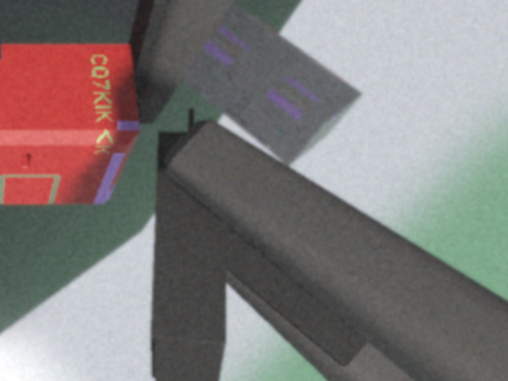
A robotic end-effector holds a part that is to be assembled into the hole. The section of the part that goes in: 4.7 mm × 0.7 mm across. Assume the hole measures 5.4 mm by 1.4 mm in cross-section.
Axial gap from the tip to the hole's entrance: 0.7 mm
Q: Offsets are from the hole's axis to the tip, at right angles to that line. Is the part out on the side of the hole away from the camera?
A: No
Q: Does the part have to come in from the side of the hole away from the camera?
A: No
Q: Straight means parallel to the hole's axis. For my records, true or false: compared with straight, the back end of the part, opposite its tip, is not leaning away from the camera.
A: True
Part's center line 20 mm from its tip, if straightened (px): (212, 255)
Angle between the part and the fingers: 54°
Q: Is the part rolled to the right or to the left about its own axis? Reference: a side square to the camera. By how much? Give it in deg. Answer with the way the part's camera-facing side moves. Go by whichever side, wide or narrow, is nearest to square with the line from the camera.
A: 1° right
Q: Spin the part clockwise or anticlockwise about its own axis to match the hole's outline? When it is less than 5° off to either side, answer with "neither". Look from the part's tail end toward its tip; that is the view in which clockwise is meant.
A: Clockwise
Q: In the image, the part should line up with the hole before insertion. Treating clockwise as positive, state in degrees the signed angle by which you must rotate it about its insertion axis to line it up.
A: +12°
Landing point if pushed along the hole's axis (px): (190, 113)
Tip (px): (191, 117)
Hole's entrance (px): (25, 161)
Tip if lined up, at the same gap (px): (25, 164)
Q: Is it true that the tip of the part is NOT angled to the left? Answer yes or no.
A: yes
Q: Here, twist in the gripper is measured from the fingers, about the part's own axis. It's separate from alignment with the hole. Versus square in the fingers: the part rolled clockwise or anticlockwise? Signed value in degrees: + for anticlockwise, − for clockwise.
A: +2
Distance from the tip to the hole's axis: 28.0 mm
